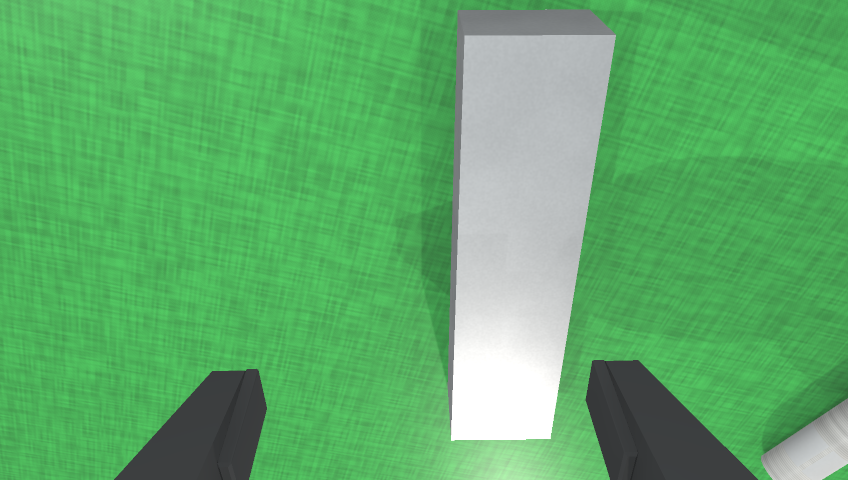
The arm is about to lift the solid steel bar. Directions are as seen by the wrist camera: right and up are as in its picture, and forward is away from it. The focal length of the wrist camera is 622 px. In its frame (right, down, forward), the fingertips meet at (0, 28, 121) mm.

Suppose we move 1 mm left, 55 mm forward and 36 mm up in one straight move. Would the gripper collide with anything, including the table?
Yes

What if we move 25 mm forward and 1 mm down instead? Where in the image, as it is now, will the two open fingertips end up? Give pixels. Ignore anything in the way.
(290, 367) and (560, 360)

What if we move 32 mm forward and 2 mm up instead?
(297, 348) and (553, 341)

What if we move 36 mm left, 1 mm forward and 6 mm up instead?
(82, 356) and (403, 347)
